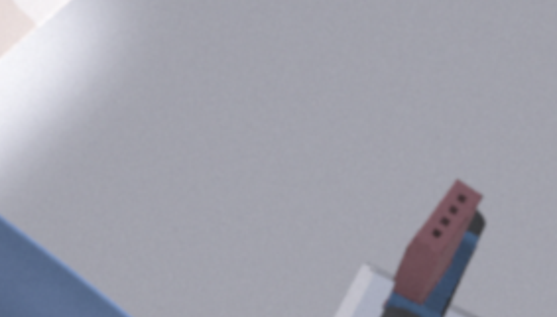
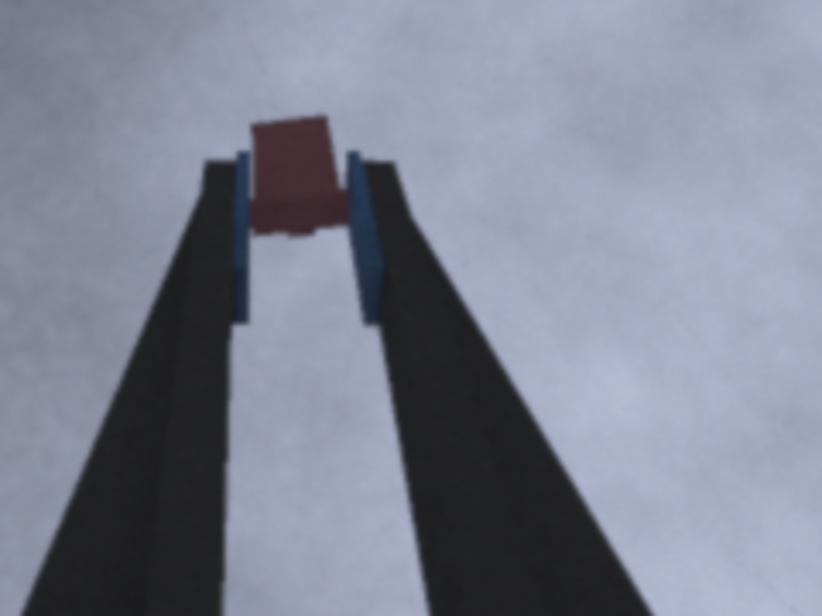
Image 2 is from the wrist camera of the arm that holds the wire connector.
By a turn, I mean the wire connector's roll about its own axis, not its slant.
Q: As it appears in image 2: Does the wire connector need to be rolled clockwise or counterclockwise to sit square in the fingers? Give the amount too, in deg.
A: 7.8° clockwise

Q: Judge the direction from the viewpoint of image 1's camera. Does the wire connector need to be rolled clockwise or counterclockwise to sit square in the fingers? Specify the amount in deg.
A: 7.8° counterclockwise

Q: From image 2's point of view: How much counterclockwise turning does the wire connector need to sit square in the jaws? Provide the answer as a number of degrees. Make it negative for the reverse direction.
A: -7.8

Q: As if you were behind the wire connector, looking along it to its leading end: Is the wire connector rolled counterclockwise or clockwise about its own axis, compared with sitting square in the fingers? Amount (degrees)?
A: 7.8° counterclockwise
